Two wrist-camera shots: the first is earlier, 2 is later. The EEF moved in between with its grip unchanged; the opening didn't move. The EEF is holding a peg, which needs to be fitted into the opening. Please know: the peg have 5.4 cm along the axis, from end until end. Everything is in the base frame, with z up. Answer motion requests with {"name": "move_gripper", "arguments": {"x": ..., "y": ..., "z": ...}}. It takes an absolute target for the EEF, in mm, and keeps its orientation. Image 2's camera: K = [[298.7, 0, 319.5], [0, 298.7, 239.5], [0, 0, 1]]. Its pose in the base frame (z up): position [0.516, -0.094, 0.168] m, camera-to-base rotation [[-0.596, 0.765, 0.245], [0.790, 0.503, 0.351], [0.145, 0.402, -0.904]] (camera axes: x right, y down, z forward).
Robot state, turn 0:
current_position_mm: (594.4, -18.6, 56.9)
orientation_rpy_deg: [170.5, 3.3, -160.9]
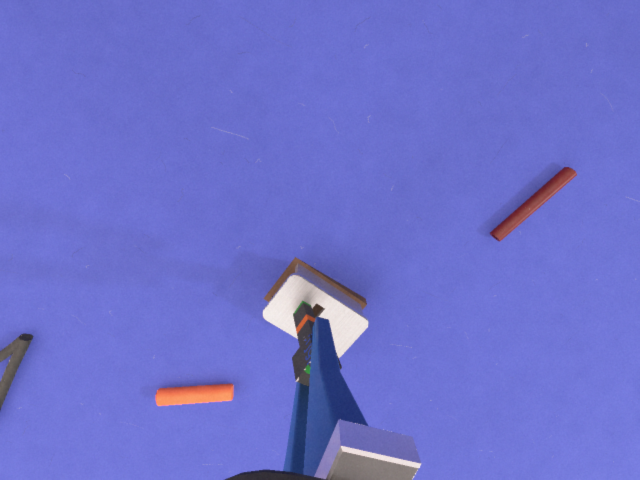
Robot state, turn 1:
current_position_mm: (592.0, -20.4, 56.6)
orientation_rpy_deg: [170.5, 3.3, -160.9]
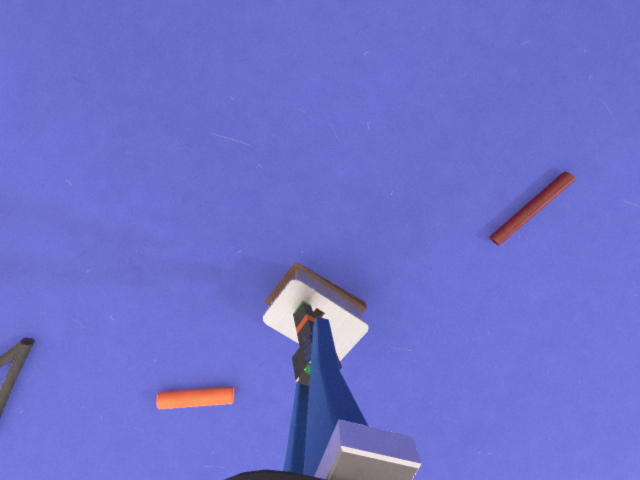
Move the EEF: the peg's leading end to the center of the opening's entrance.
{"name": "move_gripper", "arguments": {"x": 591.9, "y": -10.3, "z": 56.8}}
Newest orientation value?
[170.5, 3.3, -160.9]
